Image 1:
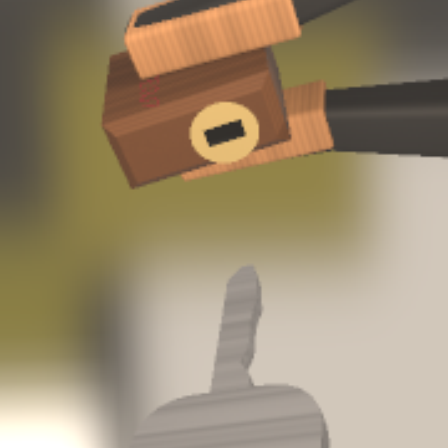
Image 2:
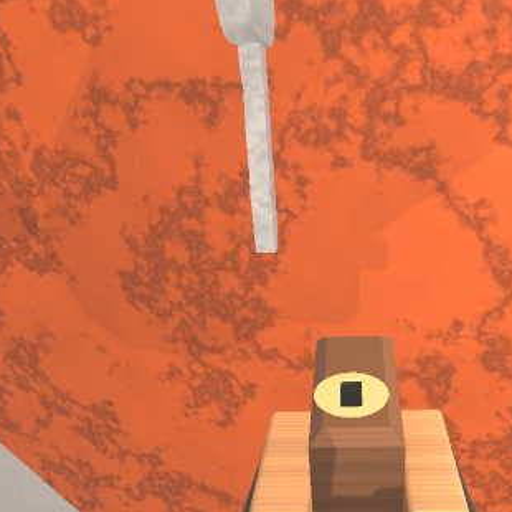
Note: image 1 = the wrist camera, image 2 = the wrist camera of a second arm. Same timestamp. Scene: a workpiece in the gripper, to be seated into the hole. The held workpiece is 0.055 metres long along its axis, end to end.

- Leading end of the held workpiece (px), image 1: (250,271)
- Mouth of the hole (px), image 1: (224,133)
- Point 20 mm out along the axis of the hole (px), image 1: (229,196)
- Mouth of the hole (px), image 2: (351,394)
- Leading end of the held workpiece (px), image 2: (266,251)
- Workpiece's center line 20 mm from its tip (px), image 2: (256,105)
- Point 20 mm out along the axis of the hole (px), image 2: (348,283)
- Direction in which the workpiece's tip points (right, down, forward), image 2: [0.04, 0.94, 0.34]
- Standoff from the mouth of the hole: 25.2 mm
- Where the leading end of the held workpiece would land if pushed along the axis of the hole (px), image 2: (280,393)
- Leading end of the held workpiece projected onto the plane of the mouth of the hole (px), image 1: (242,186)

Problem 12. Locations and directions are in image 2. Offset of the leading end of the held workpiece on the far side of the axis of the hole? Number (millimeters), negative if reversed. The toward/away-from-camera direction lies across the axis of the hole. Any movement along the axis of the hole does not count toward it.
1.4

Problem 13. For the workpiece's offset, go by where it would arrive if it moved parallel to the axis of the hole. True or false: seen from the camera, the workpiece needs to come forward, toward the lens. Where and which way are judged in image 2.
True

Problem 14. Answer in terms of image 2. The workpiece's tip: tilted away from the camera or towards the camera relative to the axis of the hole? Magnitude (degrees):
9 degrees towards

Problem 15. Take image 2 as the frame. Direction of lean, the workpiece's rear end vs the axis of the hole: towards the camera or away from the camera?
Away

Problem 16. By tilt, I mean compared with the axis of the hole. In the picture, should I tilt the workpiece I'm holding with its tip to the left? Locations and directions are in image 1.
Yes

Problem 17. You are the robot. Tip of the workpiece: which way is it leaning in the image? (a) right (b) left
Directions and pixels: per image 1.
a
